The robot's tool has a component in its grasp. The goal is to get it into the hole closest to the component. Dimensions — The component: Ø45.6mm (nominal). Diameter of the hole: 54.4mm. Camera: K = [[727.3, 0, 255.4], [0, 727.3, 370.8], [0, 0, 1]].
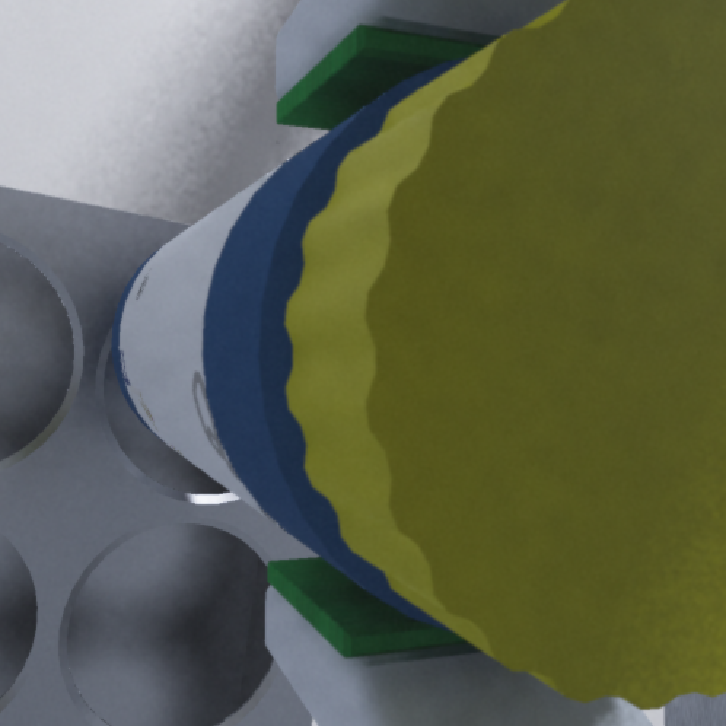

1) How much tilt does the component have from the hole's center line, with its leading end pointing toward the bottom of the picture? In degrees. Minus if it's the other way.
-0.7
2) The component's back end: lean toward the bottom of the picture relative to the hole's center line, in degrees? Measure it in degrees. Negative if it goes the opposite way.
0.7
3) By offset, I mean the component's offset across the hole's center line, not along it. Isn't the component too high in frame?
Yes
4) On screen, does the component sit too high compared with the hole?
Yes
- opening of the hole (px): (214, 387)
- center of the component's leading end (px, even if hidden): (225, 344)
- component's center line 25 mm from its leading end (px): (265, 344)
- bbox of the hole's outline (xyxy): [103, 278, 314, 495]
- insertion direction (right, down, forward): [-0.31, -0.03, 0.95]
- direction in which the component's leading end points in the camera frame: [-0.30, -0.04, 0.95]
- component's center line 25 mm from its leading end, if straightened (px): (266, 342)
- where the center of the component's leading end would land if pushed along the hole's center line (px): (187, 345)
